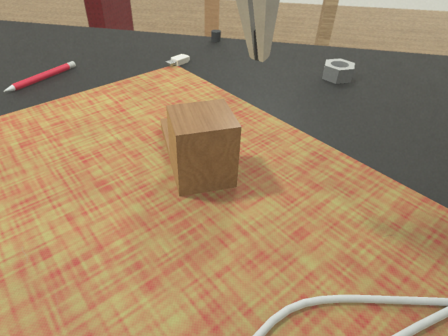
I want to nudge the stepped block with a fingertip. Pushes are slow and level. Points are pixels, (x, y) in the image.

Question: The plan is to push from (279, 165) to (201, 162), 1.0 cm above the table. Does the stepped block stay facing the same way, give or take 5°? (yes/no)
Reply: no
